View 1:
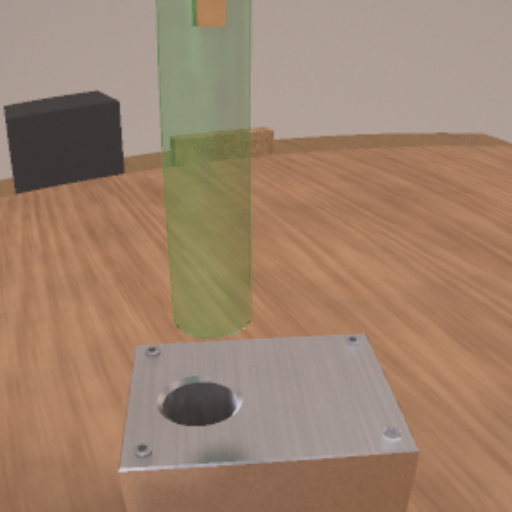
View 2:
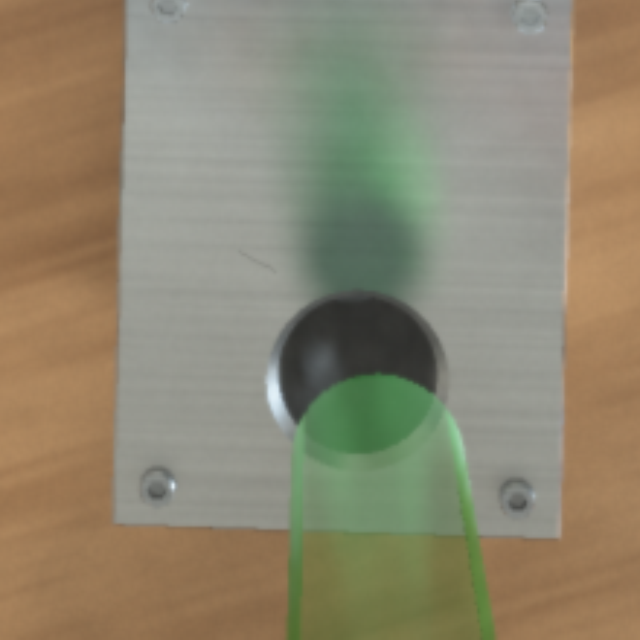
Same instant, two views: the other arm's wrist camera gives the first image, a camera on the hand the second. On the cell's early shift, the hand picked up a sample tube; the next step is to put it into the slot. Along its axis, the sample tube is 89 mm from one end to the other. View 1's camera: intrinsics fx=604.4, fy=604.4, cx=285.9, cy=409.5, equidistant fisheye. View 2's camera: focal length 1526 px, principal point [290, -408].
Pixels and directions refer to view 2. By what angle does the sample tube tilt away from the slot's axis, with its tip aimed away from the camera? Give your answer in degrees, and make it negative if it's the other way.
0

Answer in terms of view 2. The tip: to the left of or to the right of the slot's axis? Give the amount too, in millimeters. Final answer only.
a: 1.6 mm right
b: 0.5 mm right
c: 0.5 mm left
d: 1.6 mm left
a

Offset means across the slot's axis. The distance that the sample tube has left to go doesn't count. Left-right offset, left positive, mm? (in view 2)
-1.6 mm

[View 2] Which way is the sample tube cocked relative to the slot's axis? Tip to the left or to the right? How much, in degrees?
0°

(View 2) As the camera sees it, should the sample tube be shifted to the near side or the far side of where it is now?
the far side

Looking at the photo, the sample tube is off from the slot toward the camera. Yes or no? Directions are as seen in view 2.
Yes
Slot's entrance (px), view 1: [199, 399]
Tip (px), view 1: [213, 320]
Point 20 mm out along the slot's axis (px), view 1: [194, 330]
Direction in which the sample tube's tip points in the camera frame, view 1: [-0.02, 0.80, 0.60]
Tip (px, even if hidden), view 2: [377, 454]
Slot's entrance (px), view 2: [357, 380]
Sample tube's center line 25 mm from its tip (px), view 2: [389, 618]
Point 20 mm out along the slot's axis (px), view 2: [363, 480]
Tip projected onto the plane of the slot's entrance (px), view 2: [369, 344]
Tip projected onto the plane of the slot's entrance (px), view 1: [217, 401]
